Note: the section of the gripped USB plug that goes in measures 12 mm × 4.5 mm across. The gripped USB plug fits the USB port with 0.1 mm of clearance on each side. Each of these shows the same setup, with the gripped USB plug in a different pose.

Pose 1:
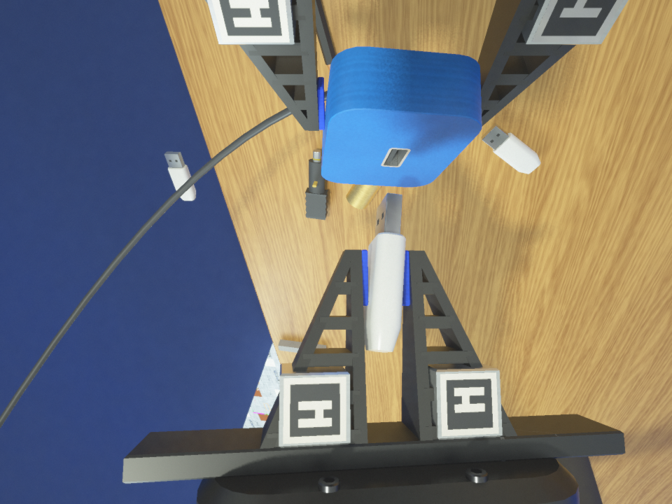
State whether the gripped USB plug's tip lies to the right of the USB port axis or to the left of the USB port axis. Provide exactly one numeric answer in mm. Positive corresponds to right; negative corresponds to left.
-1.6
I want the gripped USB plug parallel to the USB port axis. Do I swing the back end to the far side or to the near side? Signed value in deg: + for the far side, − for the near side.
7
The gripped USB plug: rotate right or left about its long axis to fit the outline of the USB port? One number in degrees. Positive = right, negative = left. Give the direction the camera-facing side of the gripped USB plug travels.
-3
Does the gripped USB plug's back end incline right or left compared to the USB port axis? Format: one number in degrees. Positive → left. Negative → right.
3
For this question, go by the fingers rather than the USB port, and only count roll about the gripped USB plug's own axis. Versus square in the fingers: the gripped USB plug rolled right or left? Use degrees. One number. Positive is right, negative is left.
1
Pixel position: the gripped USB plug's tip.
(389, 201)

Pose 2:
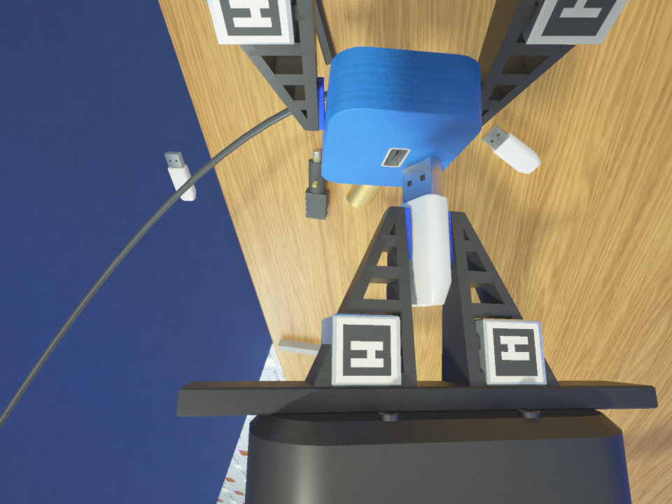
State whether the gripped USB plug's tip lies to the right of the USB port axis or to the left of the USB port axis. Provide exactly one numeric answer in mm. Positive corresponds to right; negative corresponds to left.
7.6
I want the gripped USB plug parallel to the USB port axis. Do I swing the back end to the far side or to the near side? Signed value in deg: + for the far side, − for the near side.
3
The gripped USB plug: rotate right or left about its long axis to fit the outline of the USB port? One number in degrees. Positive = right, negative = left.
-29
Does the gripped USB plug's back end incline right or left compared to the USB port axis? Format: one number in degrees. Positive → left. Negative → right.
-1
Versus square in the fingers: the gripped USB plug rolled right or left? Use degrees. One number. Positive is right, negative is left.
23
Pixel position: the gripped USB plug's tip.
(420, 164)

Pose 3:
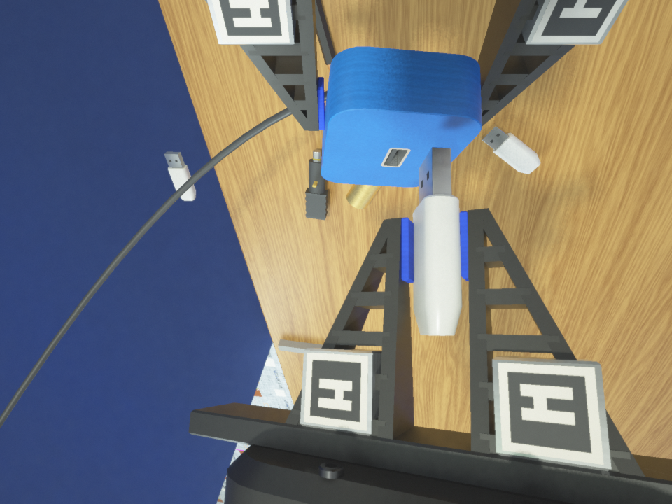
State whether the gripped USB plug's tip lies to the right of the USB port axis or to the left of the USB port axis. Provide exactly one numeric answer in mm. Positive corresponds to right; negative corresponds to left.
10.2
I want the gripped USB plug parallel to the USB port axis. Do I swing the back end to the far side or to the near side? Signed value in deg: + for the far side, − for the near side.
3
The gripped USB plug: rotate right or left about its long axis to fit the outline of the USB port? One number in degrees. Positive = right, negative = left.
2
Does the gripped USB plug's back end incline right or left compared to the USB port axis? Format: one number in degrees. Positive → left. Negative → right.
0
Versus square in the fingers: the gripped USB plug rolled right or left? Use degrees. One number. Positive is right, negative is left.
30
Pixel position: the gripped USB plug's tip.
(433, 158)

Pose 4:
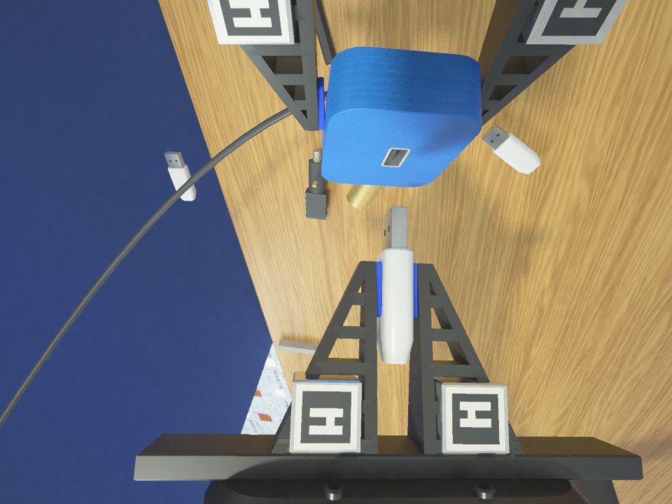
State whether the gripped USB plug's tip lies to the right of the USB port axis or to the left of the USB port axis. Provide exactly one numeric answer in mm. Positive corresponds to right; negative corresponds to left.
0.0
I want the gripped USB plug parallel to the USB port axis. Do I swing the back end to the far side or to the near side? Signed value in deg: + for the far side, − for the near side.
0
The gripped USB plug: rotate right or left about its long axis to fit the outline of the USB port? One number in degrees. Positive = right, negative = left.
0
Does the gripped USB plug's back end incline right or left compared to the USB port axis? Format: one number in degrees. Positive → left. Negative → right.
0
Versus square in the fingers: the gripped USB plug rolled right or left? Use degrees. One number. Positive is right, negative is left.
0
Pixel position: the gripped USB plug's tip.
(394, 212)

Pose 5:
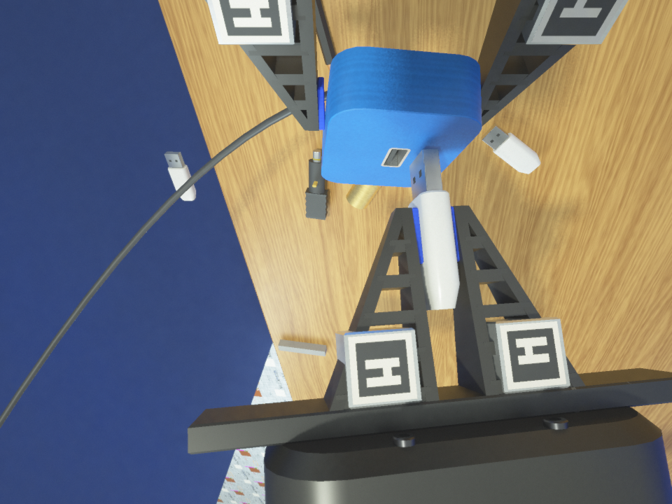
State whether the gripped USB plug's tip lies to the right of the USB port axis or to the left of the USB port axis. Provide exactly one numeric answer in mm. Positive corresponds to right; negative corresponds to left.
7.9
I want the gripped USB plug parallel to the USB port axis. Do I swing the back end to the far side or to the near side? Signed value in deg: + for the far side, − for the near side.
-1
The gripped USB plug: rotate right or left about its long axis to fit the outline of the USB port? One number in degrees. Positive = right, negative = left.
-2
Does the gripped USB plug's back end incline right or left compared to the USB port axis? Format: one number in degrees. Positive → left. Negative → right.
-6
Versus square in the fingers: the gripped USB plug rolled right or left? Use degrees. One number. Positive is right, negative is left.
0
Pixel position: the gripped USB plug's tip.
(423, 157)
